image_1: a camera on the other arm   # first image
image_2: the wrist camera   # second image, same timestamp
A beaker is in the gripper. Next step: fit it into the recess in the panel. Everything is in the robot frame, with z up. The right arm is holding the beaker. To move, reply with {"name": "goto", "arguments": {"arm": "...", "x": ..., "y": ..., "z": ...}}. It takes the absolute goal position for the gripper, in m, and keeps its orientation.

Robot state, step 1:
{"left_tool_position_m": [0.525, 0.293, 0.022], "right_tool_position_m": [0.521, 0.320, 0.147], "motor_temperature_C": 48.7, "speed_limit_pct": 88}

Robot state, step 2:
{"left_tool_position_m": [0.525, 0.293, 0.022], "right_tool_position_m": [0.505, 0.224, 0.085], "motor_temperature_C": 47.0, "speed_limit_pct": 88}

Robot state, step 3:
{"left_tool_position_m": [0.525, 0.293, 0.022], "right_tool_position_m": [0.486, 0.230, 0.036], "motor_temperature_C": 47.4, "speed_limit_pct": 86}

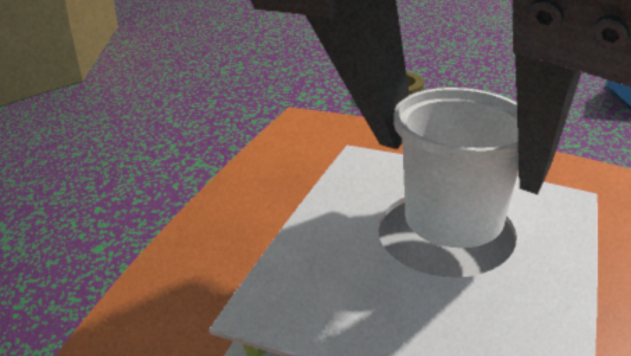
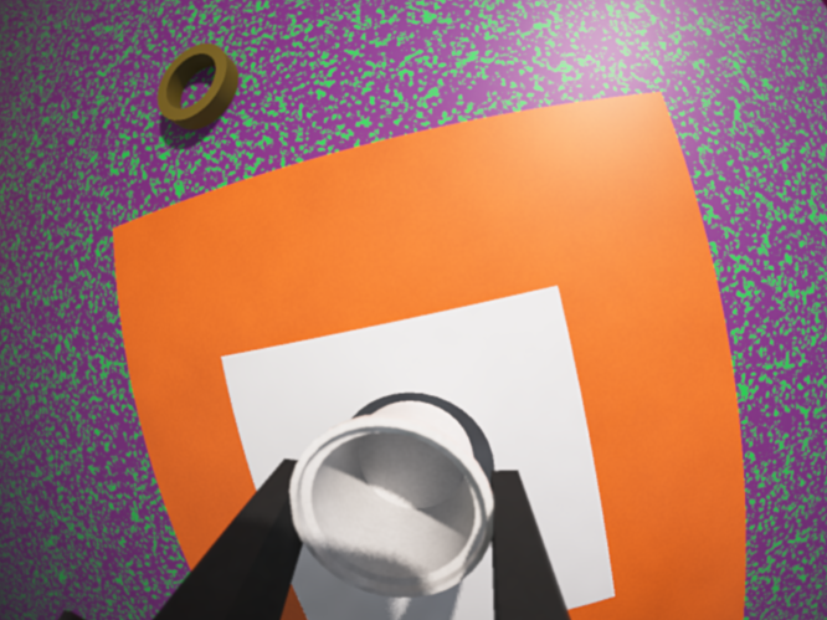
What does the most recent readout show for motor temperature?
47.4 C
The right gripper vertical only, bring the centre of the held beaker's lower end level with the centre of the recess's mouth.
{"name": "goto", "arguments": {"arm": "right", "x": 0.486, "y": 0.230, "z": 0.034}}
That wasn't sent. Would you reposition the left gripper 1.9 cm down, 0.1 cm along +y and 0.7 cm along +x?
{"name": "goto", "arguments": {"arm": "left", "x": 0.532, "y": 0.294, "z": 0.003}}
